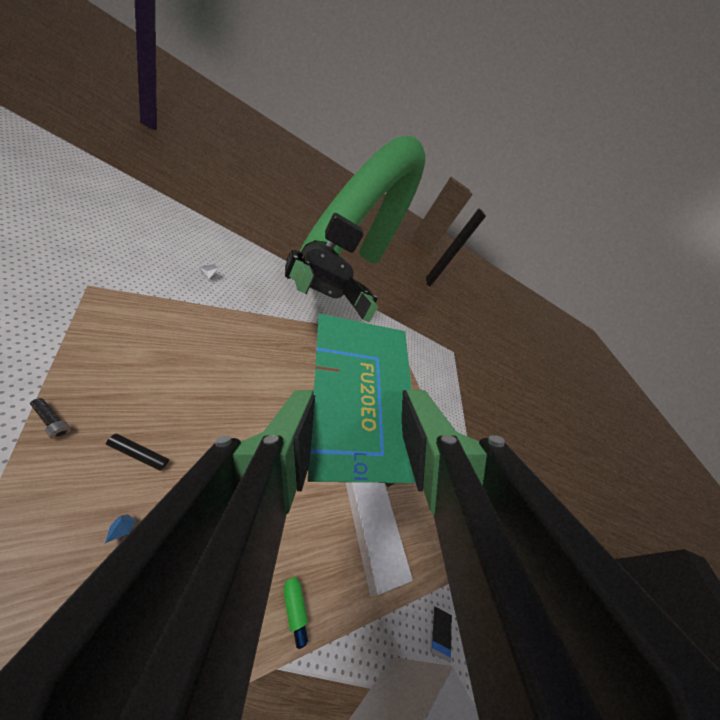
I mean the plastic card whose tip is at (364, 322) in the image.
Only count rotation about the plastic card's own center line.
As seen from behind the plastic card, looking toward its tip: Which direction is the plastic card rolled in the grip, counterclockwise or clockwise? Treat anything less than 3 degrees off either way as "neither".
clockwise
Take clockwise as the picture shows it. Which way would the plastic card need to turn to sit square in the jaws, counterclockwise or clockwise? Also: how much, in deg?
20 degrees counterclockwise
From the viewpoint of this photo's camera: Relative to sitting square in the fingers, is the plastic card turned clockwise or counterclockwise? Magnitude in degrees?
20 degrees clockwise
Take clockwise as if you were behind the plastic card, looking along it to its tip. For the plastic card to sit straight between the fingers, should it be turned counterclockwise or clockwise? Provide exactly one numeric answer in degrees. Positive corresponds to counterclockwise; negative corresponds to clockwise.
20
